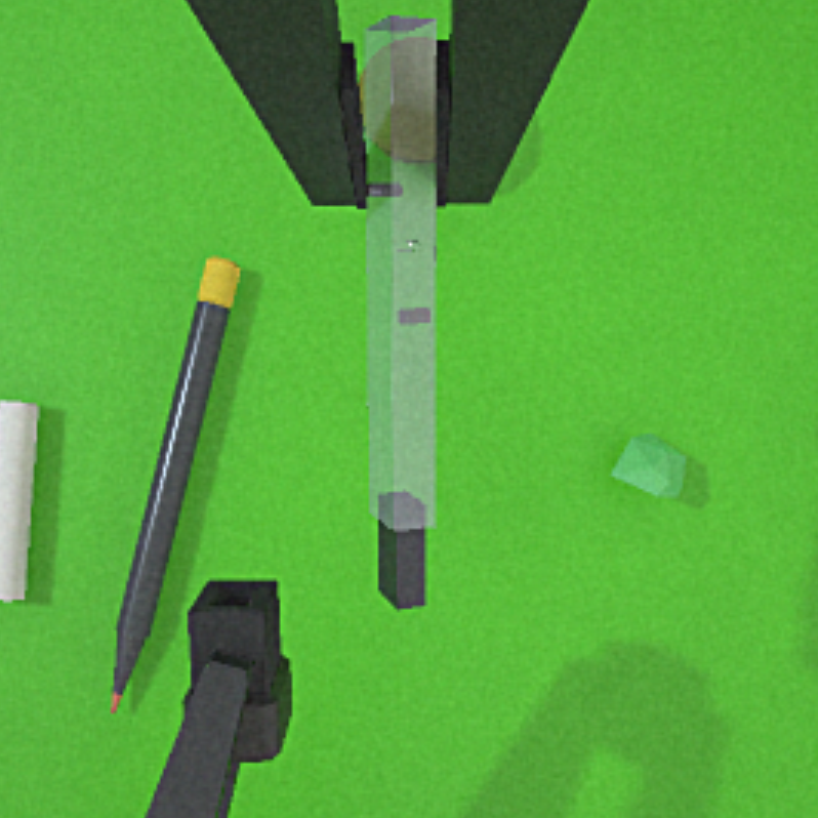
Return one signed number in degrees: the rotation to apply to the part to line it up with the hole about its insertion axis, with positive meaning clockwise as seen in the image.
22

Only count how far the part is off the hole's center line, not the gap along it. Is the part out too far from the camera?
No

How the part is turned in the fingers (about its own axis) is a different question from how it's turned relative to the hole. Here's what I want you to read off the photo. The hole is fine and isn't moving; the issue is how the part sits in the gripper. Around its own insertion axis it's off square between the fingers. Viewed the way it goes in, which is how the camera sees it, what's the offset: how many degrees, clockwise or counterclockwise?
22 degrees counterclockwise

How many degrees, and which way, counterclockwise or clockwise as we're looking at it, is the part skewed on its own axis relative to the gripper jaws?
22 degrees counterclockwise

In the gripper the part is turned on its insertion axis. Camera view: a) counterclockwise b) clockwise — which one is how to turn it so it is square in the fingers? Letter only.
b

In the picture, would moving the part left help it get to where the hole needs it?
Yes
